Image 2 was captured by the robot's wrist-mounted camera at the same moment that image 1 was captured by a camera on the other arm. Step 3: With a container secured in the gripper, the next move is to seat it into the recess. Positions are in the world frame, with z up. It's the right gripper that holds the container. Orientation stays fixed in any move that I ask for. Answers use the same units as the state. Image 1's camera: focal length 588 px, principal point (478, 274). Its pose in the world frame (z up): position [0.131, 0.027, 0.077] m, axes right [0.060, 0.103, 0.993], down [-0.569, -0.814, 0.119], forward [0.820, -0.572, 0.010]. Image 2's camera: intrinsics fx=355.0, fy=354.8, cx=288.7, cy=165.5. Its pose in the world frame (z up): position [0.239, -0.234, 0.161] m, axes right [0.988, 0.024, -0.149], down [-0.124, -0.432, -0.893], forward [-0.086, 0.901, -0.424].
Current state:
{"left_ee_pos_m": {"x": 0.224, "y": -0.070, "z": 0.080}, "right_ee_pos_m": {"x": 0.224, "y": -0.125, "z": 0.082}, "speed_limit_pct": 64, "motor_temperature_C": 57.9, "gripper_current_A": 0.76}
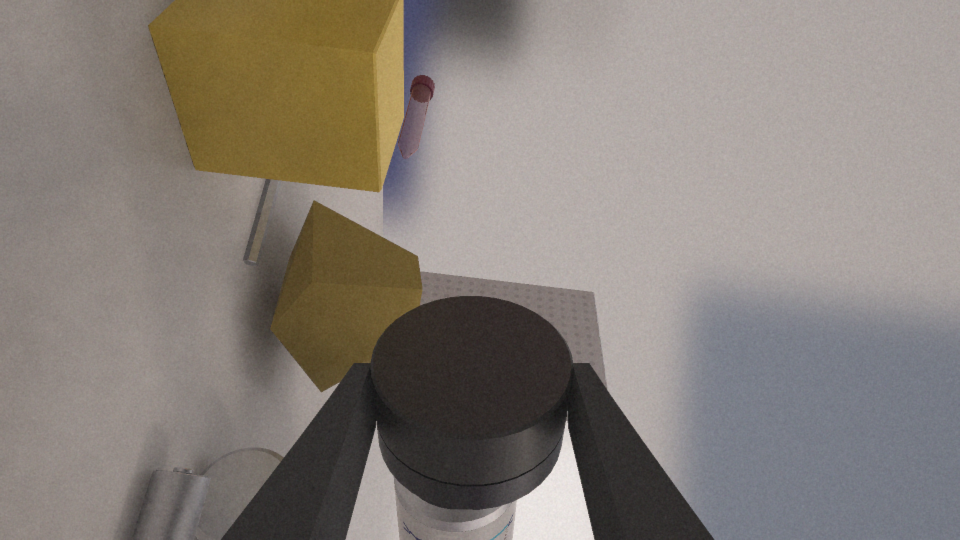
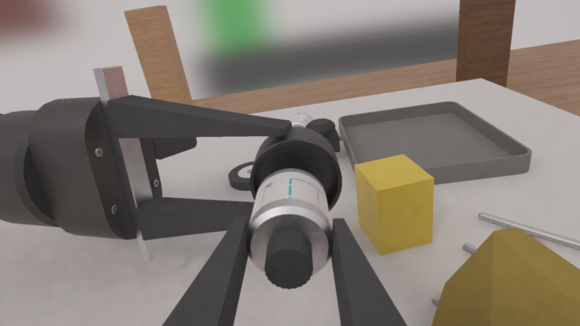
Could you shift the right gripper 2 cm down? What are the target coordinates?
{"x": 0.224, "y": -0.125, "z": 0.062}
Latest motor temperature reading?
57.9 C
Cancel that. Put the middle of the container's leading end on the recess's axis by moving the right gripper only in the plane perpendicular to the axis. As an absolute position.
{"x": 0.227, "y": -0.125, "z": 0.085}
